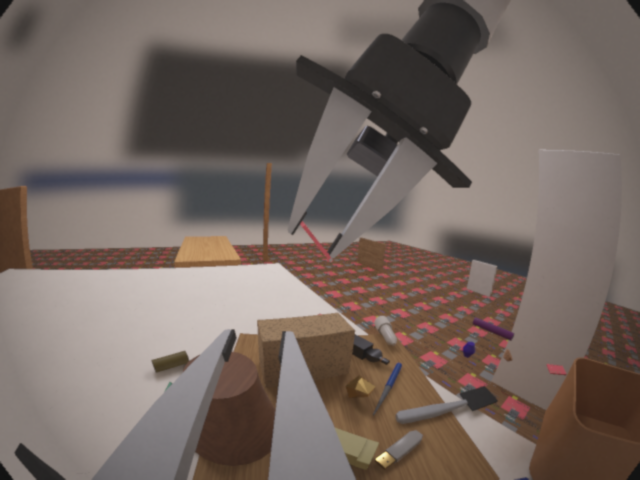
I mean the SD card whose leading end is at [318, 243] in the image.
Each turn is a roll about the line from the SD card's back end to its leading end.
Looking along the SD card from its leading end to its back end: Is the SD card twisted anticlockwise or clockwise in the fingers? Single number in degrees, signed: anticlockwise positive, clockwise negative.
-20
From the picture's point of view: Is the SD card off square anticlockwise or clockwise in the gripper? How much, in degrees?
20° clockwise
